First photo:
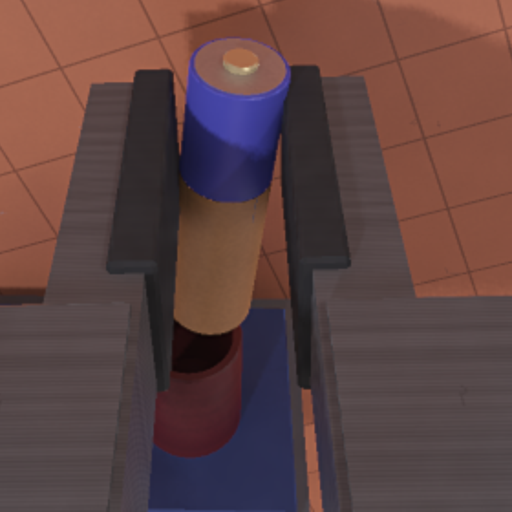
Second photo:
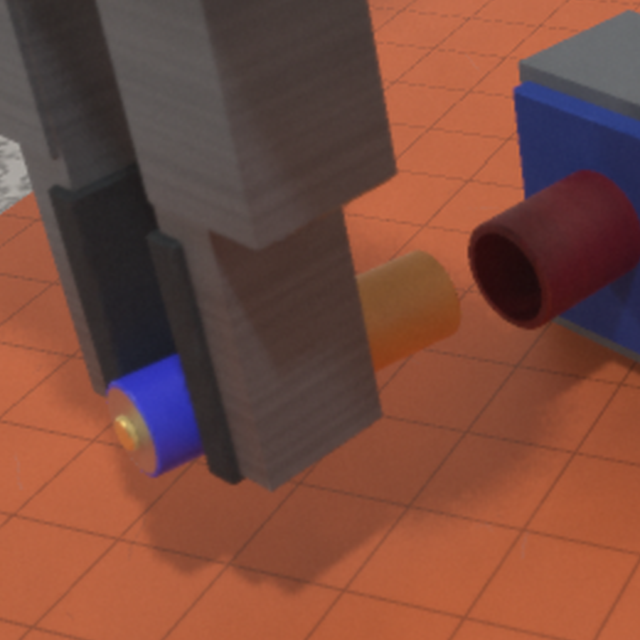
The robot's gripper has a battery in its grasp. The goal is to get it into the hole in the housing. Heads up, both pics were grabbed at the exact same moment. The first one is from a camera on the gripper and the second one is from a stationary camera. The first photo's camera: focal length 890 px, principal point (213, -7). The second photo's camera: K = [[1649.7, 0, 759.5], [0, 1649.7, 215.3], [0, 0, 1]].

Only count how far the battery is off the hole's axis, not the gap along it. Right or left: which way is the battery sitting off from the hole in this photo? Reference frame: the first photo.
right
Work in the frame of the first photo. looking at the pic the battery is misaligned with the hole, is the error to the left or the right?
to the right
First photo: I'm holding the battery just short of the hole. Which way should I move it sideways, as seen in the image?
Left.
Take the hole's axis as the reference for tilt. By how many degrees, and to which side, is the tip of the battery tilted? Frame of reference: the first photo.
5° to the left
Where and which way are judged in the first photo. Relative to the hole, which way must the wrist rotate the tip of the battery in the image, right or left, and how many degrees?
Right, 5 degrees
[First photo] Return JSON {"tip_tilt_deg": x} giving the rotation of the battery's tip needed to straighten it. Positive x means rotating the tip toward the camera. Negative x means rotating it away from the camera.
{"tip_tilt_deg": 2}
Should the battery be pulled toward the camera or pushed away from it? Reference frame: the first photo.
pushed
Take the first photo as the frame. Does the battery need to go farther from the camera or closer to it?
Farther from the camera, by 2.2 mm.
